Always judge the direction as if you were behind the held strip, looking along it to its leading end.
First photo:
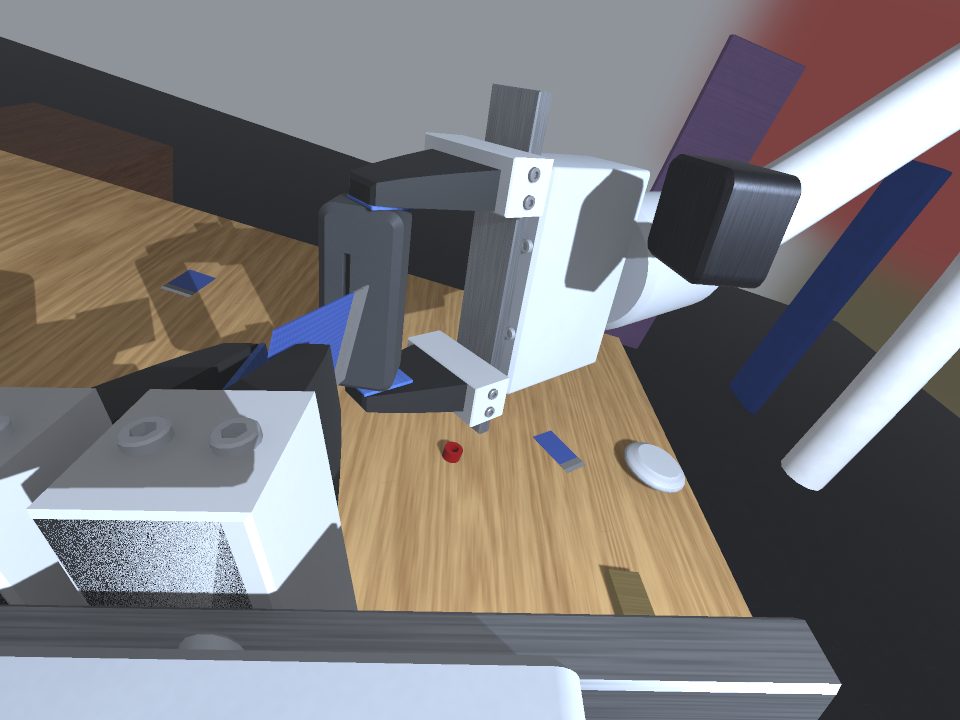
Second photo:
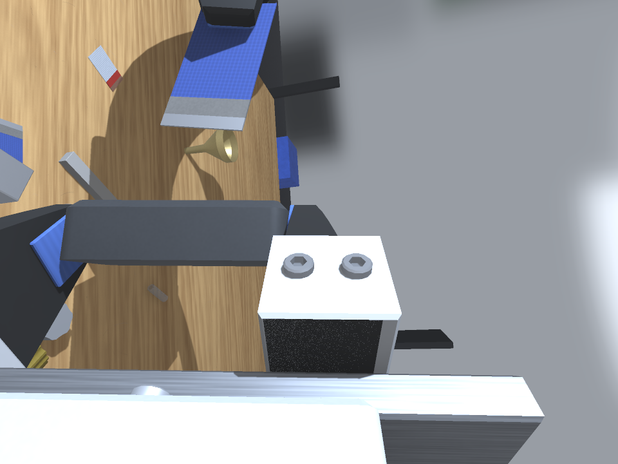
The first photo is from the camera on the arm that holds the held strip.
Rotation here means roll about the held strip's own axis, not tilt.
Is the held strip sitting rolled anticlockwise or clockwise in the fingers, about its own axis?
clockwise
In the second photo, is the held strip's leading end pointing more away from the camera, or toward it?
toward
